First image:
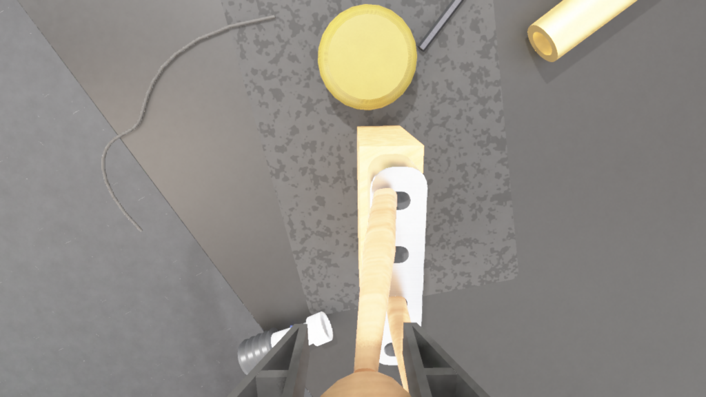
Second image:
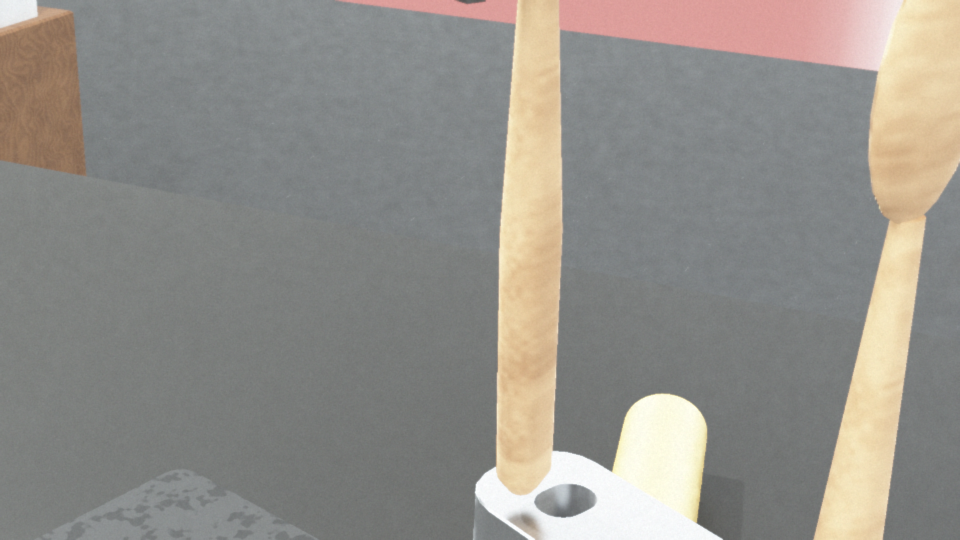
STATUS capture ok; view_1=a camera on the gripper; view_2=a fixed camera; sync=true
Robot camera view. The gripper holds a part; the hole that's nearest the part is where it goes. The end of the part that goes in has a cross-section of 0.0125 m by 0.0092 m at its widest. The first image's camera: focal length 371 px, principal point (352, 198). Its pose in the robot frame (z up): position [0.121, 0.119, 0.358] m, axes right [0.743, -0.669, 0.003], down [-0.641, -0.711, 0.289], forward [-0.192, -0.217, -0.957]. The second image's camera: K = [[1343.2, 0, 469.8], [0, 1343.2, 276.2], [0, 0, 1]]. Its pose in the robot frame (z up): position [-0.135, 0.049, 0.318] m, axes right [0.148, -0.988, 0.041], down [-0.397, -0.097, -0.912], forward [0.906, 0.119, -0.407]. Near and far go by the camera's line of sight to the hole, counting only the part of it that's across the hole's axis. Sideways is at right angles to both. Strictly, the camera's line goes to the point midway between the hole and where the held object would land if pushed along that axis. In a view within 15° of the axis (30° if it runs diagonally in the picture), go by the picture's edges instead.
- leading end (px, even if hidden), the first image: (385, 194)
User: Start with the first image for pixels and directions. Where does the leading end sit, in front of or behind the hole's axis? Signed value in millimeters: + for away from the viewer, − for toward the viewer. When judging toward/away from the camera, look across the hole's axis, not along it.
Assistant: -7.3
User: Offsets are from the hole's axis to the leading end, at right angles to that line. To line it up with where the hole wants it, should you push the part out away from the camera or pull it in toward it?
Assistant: Push out
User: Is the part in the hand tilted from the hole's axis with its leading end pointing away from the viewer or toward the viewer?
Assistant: toward
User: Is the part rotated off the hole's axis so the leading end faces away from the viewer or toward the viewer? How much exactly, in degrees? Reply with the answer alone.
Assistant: toward, 2°
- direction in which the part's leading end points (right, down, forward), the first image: [0.12, -0.37, 0.92]
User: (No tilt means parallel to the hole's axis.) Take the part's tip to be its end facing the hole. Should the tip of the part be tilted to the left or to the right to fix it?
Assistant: The tip should be tilted to the left.
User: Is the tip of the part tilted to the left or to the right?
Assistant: The tip is tilted to the right.
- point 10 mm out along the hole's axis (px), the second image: (569, 458)
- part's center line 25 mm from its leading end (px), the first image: (383, 213)
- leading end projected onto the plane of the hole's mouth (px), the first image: (384, 191)
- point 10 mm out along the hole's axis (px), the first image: (400, 206)
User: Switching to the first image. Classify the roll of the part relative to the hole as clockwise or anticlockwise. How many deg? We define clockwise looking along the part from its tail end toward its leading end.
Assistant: anticlockwise, 11°
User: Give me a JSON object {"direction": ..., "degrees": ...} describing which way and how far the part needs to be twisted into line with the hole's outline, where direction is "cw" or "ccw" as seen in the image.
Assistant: {"direction": "cw", "degrees": 11}
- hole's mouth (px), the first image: (398, 200)
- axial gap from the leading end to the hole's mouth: 4.1 mm
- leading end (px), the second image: (523, 484)
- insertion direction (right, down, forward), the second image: [-0.04, 0.91, 0.41]
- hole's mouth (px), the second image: (565, 500)
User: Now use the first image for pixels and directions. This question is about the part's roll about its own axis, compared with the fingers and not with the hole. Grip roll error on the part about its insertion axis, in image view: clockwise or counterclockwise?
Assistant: counterclockwise
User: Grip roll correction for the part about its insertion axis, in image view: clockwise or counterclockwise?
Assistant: clockwise
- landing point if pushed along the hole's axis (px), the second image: (522, 501)
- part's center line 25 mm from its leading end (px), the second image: (526, 386)
